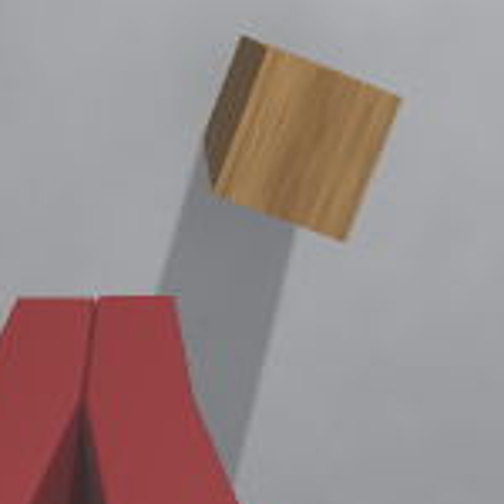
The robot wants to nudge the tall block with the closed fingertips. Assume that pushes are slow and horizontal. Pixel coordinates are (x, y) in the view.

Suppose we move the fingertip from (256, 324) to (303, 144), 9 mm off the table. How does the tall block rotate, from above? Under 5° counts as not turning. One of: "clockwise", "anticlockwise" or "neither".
anticlockwise
